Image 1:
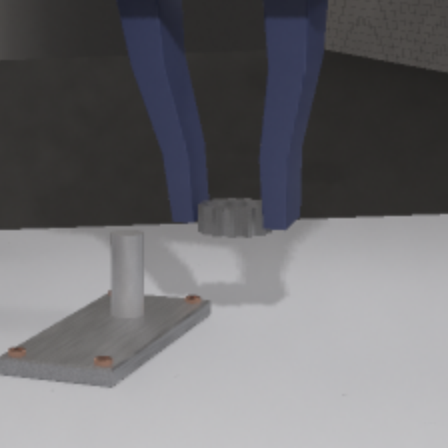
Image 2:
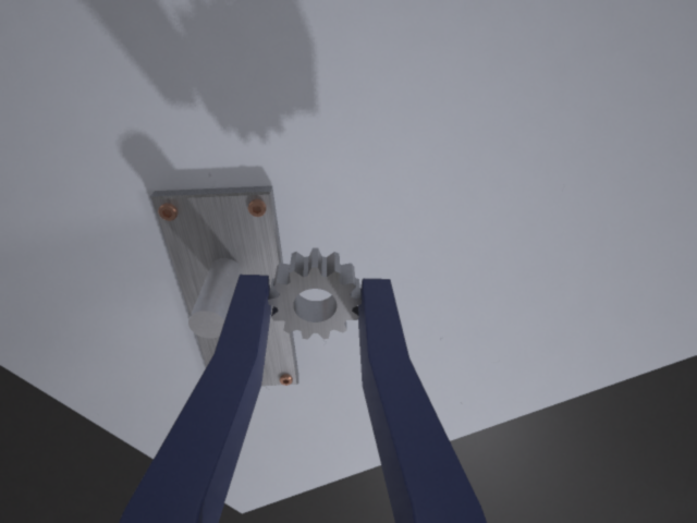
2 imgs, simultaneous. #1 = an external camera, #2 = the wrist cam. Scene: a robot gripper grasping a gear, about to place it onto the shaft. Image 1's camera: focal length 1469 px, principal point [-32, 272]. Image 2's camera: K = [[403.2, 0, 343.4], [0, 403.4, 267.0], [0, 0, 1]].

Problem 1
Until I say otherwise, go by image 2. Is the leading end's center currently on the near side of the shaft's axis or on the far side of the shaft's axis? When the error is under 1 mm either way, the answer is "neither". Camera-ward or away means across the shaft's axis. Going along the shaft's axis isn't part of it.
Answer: near side
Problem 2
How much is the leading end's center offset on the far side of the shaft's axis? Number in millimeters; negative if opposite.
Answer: -25.0
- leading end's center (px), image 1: [235, 231]
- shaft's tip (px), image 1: [127, 232]
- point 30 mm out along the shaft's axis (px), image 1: [126, 153]
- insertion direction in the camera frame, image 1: [0.03, 0.98, 0.22]
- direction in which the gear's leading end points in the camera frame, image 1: [0.03, 0.98, 0.22]
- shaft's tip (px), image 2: [207, 324]
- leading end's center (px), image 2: [315, 285]
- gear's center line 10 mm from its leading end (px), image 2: [315, 305]
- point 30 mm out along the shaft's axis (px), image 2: [181, 400]
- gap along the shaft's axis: 0.2 mm
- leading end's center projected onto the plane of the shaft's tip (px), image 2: [315, 284]
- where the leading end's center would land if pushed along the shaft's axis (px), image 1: [235, 231]
